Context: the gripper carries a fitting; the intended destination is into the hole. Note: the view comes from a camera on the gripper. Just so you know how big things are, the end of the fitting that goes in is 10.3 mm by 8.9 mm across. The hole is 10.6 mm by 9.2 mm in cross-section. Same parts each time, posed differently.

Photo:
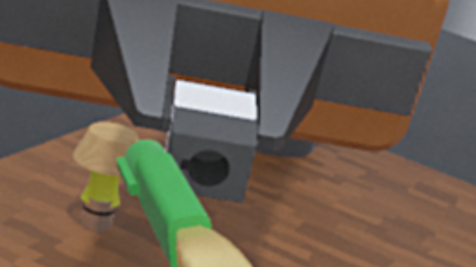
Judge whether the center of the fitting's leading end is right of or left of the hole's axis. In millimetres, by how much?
left, 13.6 mm
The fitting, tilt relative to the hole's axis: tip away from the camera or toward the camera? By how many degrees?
away, 8°
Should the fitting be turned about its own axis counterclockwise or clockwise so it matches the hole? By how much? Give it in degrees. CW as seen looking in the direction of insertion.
clockwise, 13°
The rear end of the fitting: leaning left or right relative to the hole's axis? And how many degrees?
right, 15°
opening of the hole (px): (208, 168)
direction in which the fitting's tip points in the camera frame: [-0.32, -0.41, 0.85]

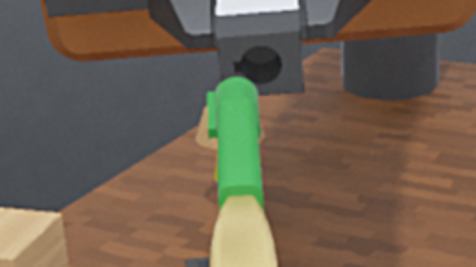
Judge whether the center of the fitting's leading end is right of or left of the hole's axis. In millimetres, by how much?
left, 5.3 mm
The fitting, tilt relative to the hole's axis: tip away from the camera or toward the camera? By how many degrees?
toward, 4°
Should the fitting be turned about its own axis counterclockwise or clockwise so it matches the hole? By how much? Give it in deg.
counterclockwise, 2°
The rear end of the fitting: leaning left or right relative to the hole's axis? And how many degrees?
right, 1°
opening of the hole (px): (260, 65)
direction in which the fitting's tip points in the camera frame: [-0.05, -0.59, 0.80]

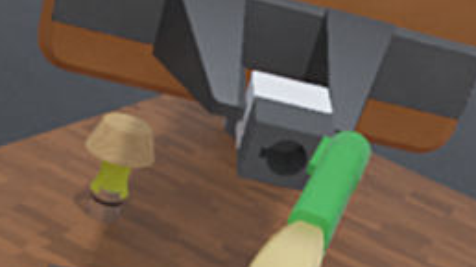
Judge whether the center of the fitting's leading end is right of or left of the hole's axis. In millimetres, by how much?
right, 13.6 mm
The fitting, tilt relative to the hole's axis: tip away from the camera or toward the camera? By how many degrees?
away, 8°
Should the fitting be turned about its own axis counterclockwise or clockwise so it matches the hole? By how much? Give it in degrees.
clockwise, 2°
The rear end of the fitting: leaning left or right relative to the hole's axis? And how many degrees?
left, 17°
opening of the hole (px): (286, 158)
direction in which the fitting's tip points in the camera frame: [0.27, -0.44, 0.86]
